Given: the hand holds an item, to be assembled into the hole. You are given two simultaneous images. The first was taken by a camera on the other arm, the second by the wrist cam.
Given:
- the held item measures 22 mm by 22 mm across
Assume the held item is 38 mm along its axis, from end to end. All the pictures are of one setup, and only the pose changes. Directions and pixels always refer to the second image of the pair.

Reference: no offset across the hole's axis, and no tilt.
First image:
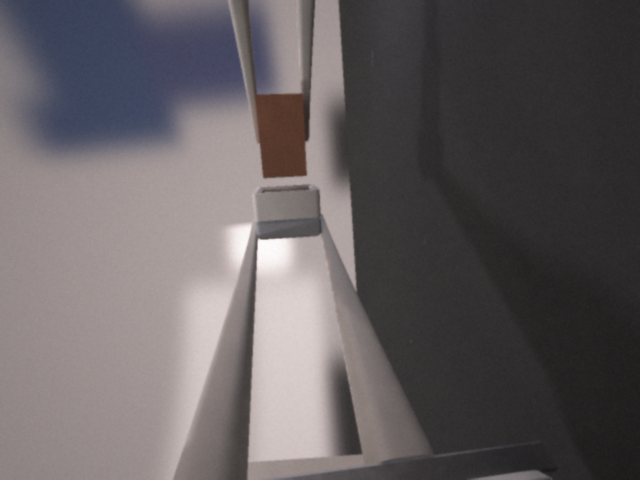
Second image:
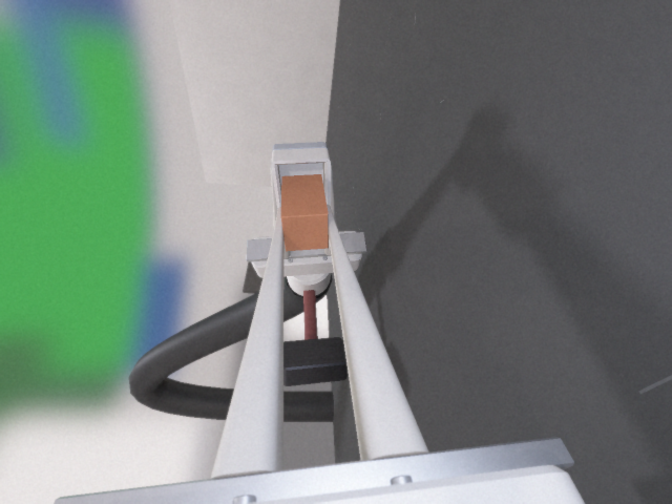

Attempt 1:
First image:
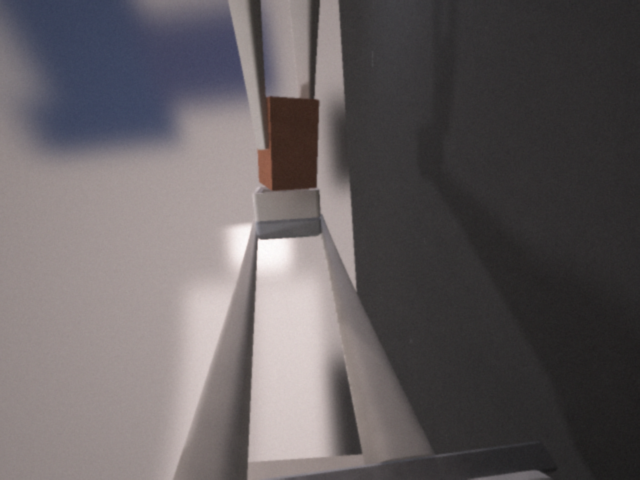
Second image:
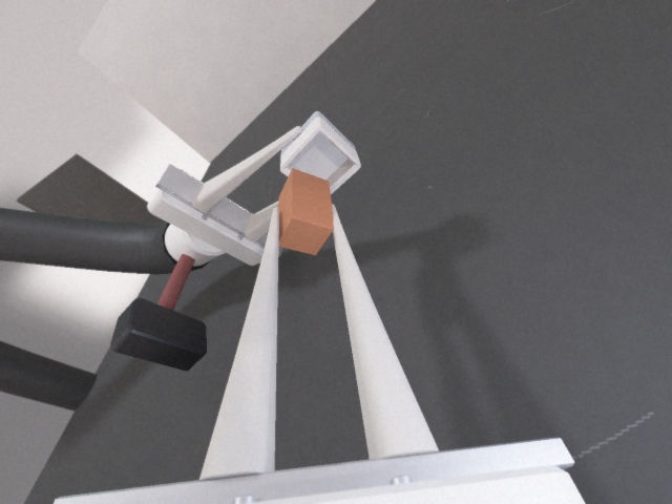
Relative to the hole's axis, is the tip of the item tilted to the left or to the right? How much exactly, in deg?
Right, 1.6 degrees
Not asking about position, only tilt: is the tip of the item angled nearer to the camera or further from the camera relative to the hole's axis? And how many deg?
Nearer, 6.4 degrees
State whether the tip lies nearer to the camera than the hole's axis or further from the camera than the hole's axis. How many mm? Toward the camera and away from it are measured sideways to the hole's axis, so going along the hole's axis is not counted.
Further, 10.7 mm
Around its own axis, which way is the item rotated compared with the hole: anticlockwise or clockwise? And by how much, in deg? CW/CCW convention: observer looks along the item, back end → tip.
Anticlockwise, 19.3 degrees
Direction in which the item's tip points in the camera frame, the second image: [-0.07, -0.76, 0.64]

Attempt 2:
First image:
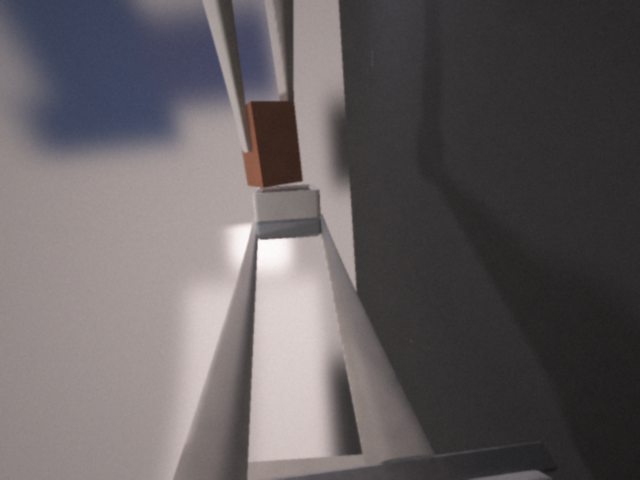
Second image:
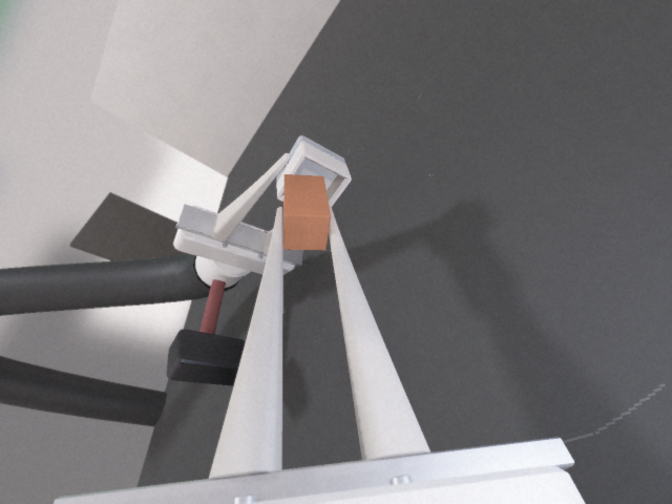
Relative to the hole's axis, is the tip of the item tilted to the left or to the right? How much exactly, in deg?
Right, 2.3 degrees
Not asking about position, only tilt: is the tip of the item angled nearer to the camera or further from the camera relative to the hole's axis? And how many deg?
Further, 1.9 degrees
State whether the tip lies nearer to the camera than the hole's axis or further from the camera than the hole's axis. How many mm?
Nearer, 0.8 mm
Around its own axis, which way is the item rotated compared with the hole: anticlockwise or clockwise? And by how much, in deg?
Anticlockwise, 26.2 degrees
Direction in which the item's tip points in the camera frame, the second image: [-0.10, -0.68, 0.73]

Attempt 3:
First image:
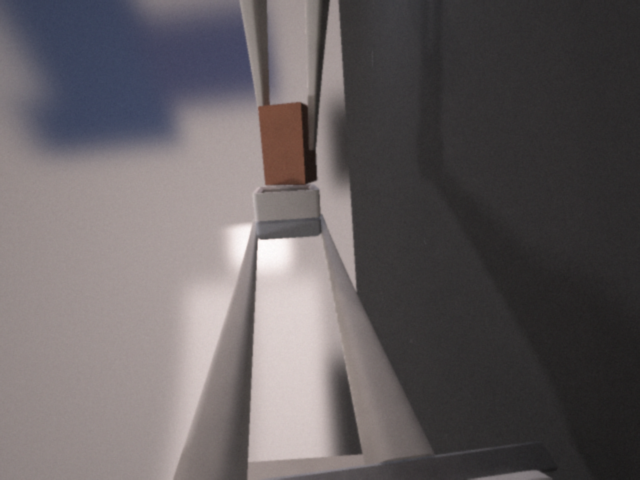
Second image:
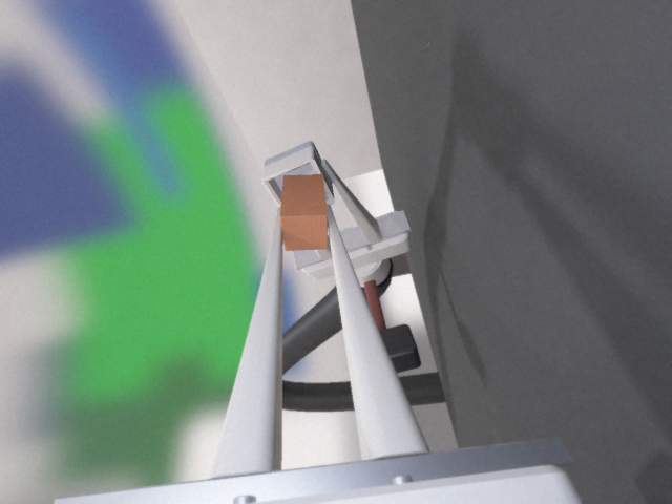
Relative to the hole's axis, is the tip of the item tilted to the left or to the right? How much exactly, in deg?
0.0 degrees
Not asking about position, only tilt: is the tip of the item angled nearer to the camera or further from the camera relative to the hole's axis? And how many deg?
0.0 degrees
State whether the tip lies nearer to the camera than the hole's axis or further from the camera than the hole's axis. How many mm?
Nearer, 2.2 mm
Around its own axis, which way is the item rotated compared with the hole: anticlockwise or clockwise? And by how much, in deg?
Clockwise, 22.4 degrees
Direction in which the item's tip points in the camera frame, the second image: [-0.07, -0.69, 0.72]

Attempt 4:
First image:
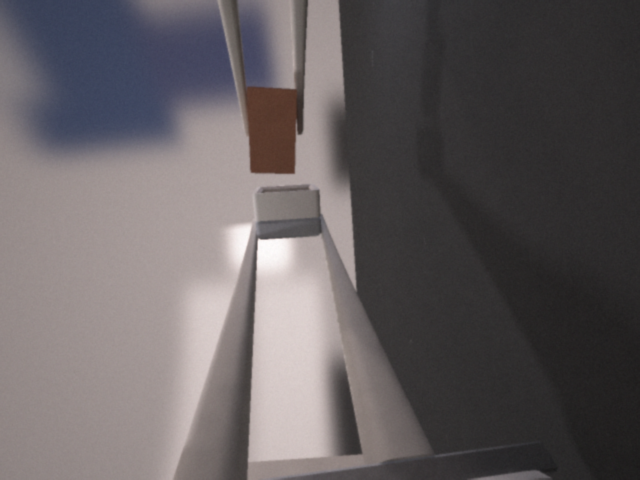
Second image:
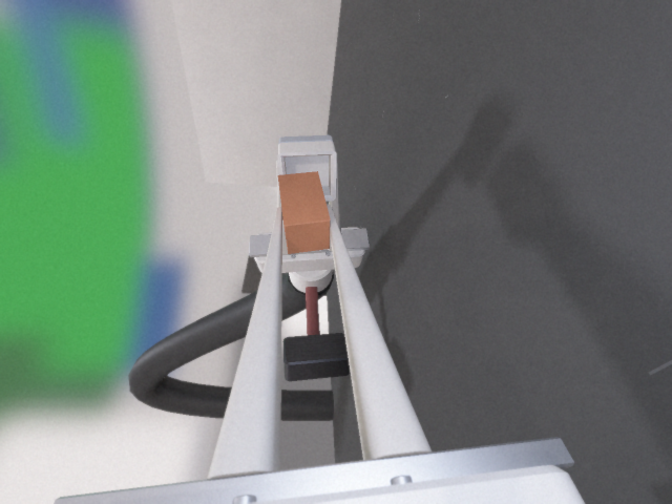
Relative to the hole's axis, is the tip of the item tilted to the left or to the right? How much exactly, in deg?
Left, 4.5 degrees
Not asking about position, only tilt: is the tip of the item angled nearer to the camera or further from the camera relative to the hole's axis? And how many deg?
Nearer, 8.8 degrees
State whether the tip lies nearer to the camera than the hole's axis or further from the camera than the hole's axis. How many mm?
Further, 0.2 mm
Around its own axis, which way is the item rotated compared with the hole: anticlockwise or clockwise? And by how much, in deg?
Anticlockwise, 0.4 degrees
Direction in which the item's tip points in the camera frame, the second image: [-0.18, -0.77, 0.61]
